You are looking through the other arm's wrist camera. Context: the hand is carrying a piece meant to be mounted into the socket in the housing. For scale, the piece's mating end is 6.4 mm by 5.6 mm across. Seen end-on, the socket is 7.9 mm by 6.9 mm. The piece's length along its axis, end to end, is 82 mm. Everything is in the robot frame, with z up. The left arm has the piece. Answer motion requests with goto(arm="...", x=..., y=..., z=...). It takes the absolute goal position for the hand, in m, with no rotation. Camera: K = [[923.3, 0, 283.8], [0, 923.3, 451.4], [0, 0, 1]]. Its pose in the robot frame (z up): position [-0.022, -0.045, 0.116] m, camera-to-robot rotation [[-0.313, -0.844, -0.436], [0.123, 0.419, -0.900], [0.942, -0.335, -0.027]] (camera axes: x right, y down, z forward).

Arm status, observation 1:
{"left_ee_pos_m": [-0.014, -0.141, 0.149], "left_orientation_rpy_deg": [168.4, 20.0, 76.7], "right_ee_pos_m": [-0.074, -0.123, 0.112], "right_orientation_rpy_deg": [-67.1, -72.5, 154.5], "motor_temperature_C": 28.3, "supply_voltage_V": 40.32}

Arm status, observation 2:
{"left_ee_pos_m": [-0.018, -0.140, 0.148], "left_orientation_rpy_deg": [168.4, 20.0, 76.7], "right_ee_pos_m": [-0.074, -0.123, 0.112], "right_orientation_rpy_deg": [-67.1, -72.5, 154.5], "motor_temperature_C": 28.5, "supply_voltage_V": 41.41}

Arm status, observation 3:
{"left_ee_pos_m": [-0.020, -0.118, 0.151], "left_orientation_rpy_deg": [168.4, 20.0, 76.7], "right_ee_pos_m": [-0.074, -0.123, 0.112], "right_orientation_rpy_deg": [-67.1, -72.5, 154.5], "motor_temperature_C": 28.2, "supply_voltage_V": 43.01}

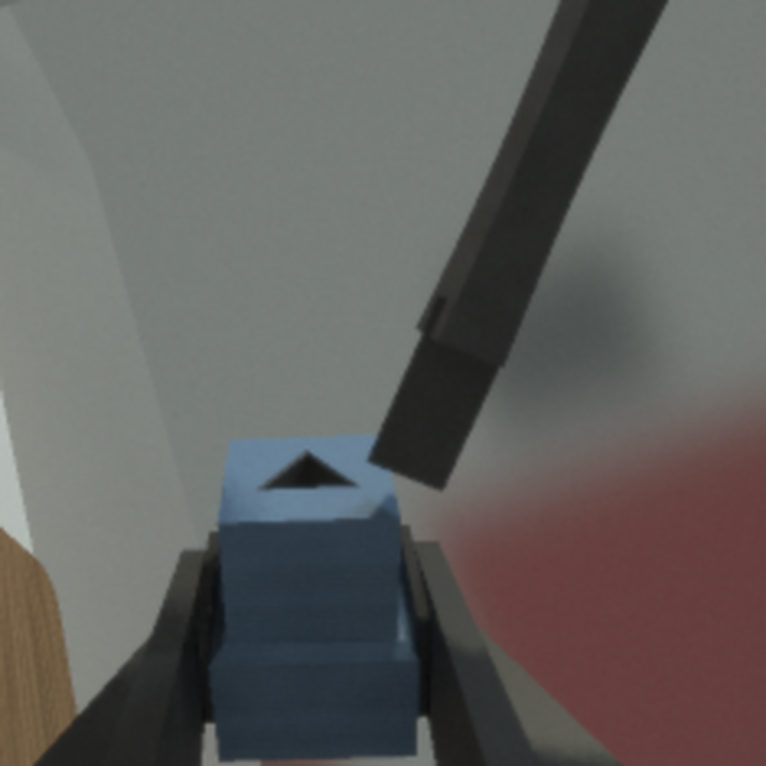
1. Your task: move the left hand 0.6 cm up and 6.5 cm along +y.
goto(arm="left", x=-0.020, y=-0.053, z=0.157)
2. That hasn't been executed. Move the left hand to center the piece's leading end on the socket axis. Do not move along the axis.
goto(arm="left", x=-0.018, y=-0.125, z=0.145)
